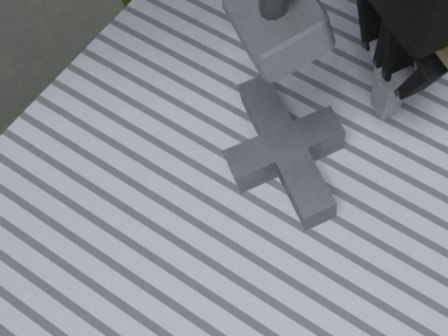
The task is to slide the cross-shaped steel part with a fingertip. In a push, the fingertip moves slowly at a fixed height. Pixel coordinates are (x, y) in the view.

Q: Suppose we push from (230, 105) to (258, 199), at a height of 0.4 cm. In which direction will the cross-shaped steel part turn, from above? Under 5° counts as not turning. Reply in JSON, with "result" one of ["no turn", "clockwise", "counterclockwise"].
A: {"result": "counterclockwise"}
